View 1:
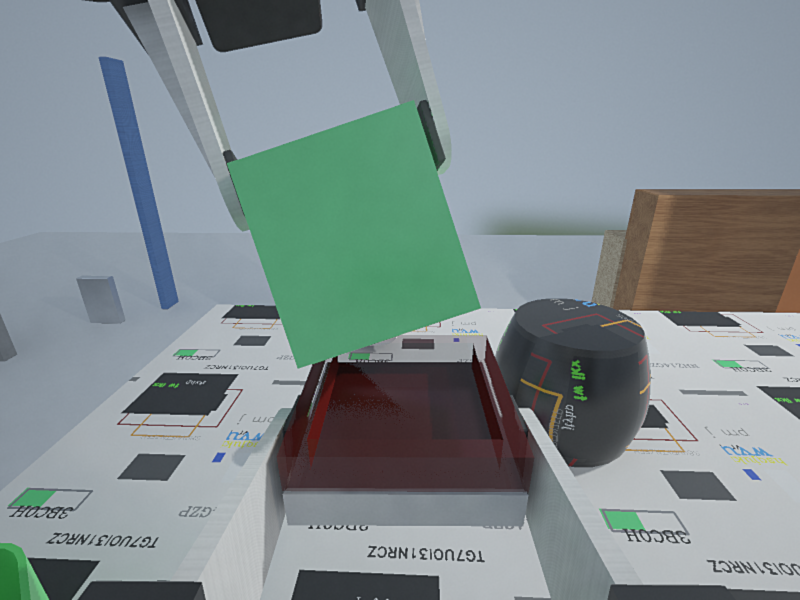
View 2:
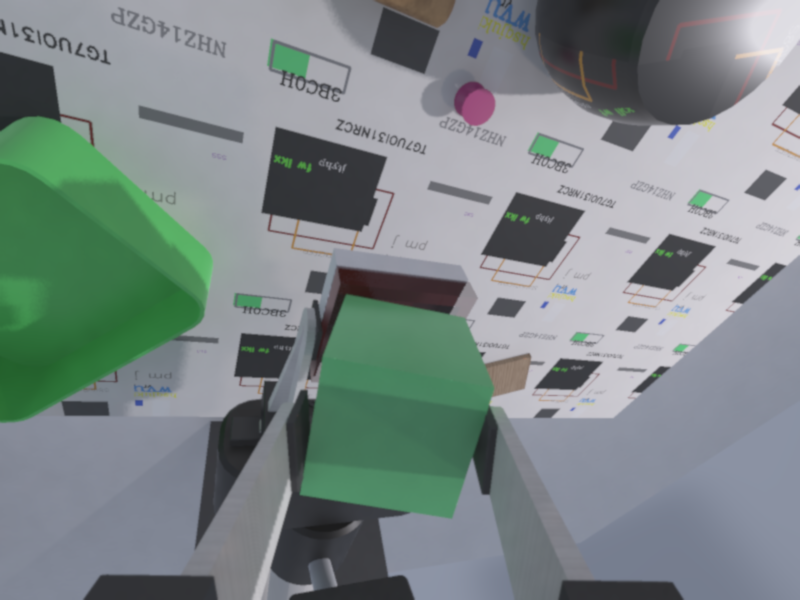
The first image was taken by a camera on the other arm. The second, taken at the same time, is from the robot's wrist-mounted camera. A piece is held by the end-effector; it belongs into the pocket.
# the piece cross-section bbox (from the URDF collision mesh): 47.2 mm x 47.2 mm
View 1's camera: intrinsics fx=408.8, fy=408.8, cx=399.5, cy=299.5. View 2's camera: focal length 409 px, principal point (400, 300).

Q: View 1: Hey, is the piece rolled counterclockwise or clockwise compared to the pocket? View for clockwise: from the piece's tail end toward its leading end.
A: counterclockwise
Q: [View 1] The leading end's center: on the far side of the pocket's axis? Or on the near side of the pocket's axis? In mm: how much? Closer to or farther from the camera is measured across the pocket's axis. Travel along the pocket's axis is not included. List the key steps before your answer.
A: View 1: leading end at (391, 328), pocket at (404, 382)
View 2: leading end at (394, 359), pocket at (391, 341)
Let g be the gap along the axis, d the offset away from view 1's camera, and s the offset to the right in view 1
s ≈ -3.9 mm
In view 1 it looks 16.1 mm out along the axis: 0.82 g + 0.57 d + 0.01 s = 16.1
In view 2 it looks 7.2 mm out along the axis: 0.77 g - 0.57 d + 0.28 s = 7.2
Solving: g = 15.4 mm, d = 6.2 mm
Answer: far side, 6.2 mm
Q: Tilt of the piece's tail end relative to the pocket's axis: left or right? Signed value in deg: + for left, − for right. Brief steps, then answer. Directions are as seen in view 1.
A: Leading end at (391, 328)
50 mm back along its center line: (338, 168)
If it were straight, that would be at (388, 152)
The difference has a component of 55.8 px left
At about 3.64 px/mm, that's 55.8 / 3.64 = 15.3 mm
Its tail end leans asin(15.3 / 50) = 18° that way, so its leading end points right
Answer: 18
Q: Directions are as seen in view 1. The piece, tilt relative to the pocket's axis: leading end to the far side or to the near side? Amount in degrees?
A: near side, 21°
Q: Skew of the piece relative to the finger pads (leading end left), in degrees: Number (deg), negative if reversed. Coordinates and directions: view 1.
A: 0
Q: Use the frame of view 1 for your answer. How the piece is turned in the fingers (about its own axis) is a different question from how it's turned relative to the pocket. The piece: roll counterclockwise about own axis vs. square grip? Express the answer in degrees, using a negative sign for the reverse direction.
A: -10
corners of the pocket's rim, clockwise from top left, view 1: (336, 342), (473, 342), (503, 439), (307, 439)
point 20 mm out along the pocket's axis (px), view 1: (404, 323)
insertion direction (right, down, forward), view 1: [0.01, 0.92, 0.39]
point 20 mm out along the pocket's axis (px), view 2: (401, 378)
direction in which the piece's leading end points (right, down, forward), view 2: [-0.01, -0.33, 0.95]
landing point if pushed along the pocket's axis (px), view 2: (386, 332)
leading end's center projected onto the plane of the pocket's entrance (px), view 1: (392, 371)
